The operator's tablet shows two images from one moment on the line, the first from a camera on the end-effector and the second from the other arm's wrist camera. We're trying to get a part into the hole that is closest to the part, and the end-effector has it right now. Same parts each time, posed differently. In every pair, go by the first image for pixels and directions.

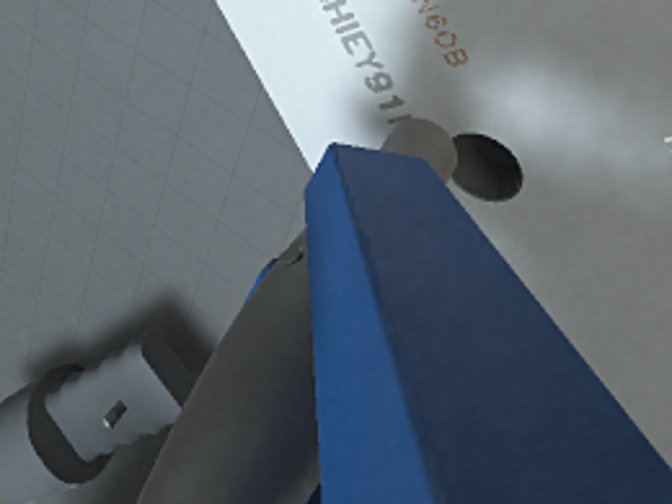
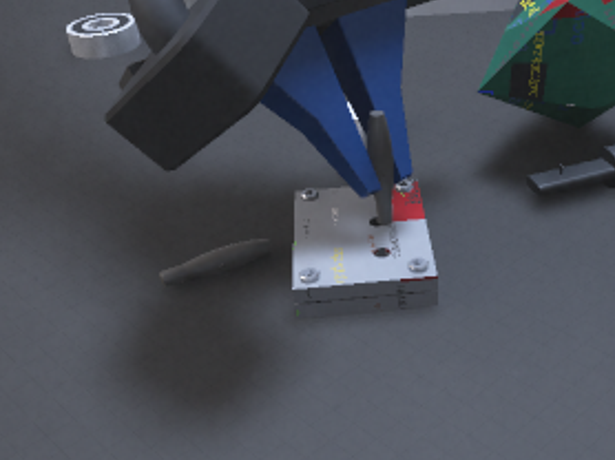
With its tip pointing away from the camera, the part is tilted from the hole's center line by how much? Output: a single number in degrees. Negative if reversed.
0
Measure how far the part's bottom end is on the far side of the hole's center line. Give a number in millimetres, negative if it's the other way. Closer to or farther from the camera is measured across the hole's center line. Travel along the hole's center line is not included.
-0.6
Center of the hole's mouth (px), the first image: x=481, y=167

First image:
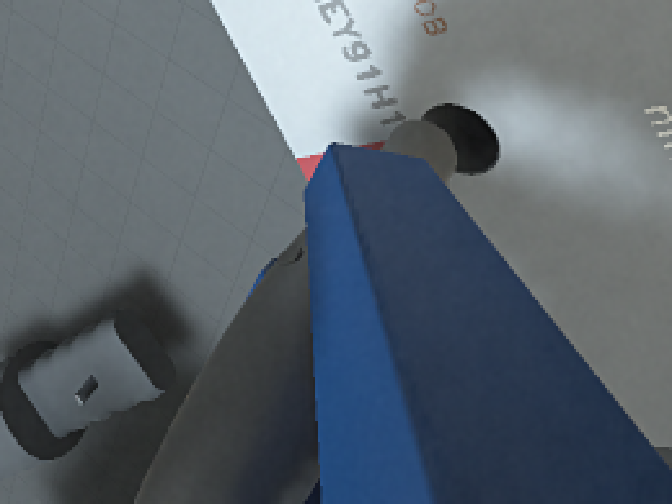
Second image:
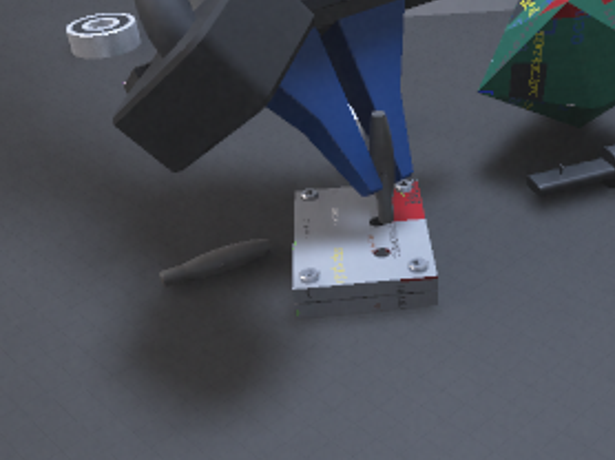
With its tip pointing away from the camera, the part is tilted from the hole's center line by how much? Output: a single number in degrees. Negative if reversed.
0
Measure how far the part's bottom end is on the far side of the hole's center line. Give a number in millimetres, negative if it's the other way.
2.3
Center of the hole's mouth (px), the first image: x=458, y=139

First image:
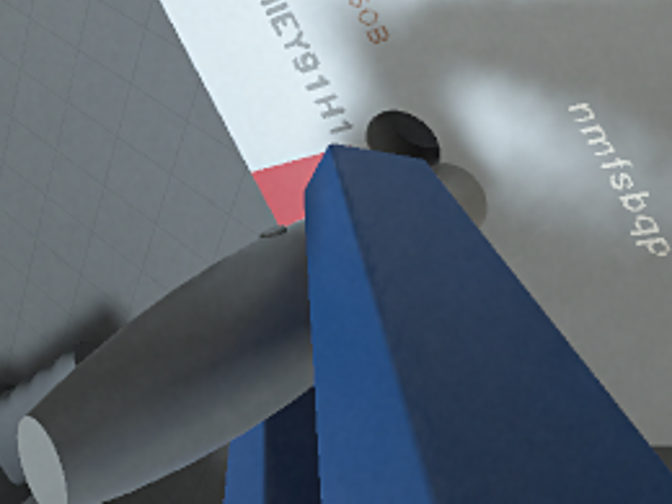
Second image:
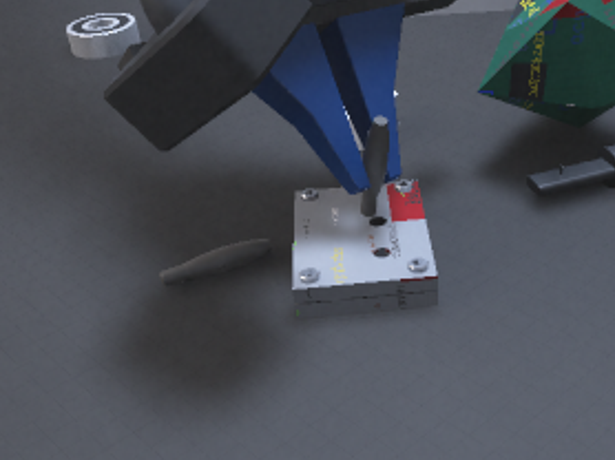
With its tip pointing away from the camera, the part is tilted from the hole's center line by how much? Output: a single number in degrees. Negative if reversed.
1
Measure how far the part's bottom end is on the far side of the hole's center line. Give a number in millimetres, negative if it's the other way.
0.2
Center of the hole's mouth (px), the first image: x=402, y=145
